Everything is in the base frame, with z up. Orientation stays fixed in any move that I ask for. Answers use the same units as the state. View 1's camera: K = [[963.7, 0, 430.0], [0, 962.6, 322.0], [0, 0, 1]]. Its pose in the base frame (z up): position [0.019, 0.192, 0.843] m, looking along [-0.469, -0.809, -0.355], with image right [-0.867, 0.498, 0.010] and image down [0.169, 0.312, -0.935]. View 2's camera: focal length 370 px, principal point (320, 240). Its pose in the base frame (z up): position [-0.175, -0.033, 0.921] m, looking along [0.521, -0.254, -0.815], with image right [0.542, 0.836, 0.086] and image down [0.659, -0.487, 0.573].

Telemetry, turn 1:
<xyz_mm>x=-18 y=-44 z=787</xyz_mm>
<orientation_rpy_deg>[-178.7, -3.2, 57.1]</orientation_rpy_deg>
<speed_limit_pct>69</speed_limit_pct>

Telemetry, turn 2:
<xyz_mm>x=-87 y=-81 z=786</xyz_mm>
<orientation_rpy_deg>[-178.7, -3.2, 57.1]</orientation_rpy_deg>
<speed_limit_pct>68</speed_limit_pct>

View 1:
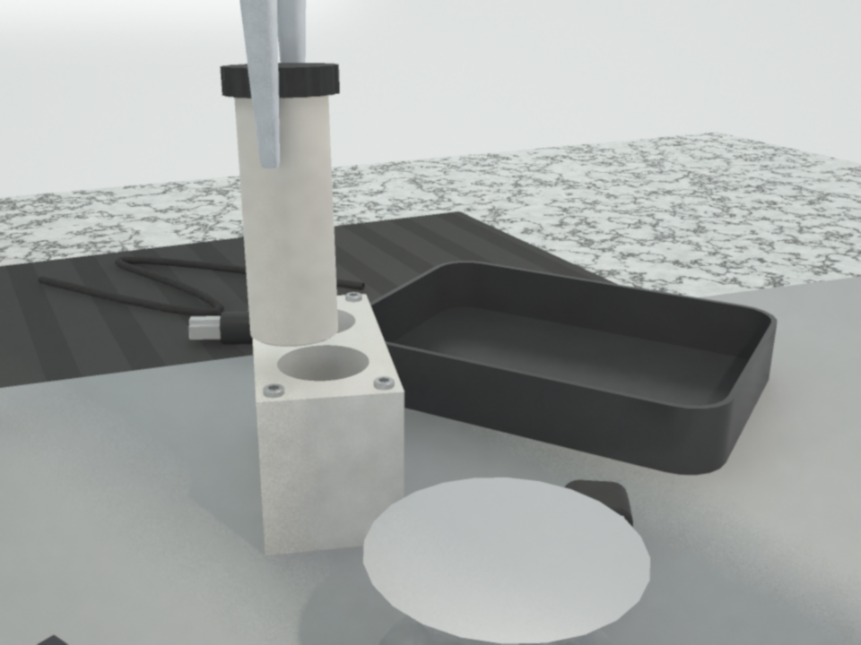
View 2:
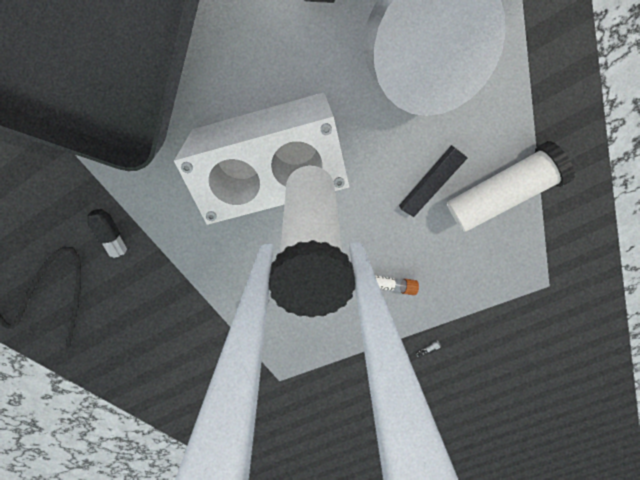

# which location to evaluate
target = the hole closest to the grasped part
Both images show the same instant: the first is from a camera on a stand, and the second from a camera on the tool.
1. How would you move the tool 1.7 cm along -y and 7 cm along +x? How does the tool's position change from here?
x=70 y=-17 z=0
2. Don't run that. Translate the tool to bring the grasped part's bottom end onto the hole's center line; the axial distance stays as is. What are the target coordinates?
x=-97 y=-83 z=786
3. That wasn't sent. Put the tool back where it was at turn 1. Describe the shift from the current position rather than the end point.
x=69 y=37 z=1
